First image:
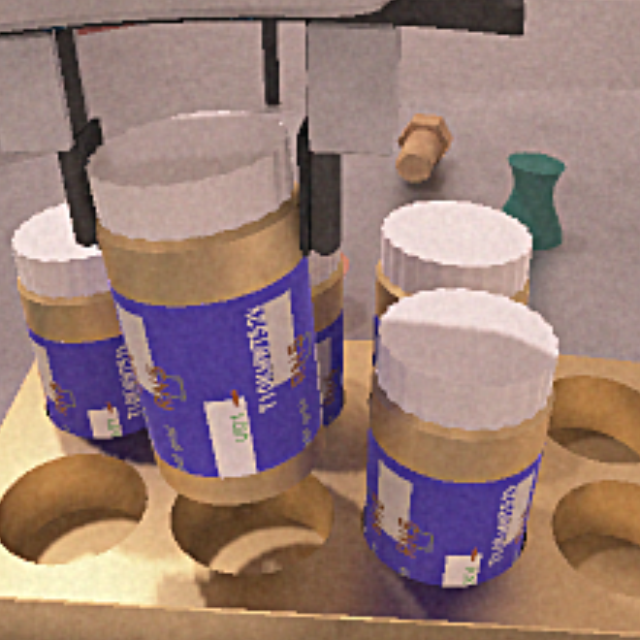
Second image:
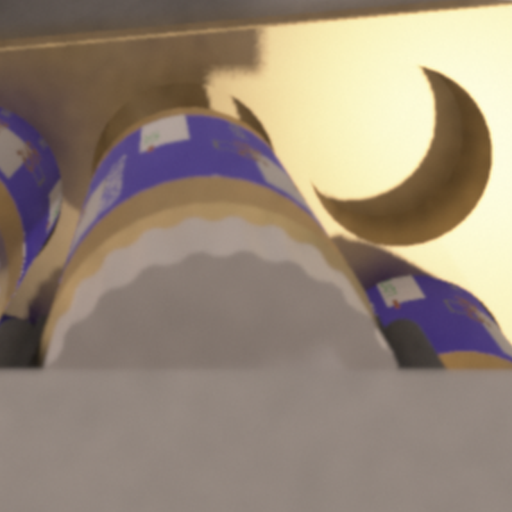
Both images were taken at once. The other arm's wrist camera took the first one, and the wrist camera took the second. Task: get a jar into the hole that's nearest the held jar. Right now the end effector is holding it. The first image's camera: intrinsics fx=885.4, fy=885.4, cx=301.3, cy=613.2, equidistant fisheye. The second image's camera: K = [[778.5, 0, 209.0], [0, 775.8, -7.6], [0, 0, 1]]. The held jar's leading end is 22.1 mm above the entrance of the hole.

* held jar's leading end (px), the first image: [241, 451]
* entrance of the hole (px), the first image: [252, 512]
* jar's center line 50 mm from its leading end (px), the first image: [211, 288]
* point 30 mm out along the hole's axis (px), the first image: [245, 430]
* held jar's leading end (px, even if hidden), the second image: [189, 205]
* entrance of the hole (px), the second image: [184, 174]
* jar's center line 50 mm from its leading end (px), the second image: [202, 301]
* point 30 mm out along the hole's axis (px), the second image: [180, 214]
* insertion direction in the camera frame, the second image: [0.00, -0.05, 1.00]
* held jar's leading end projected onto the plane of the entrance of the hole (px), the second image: [191, 177]
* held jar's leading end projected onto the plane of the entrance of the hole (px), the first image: [246, 510]
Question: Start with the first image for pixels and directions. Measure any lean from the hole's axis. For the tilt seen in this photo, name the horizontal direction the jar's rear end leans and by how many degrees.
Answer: Left, 4°
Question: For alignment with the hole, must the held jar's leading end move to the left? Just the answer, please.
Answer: no
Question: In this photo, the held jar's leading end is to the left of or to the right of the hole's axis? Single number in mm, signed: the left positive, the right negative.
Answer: 1
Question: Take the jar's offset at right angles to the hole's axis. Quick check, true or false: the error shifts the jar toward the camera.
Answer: False
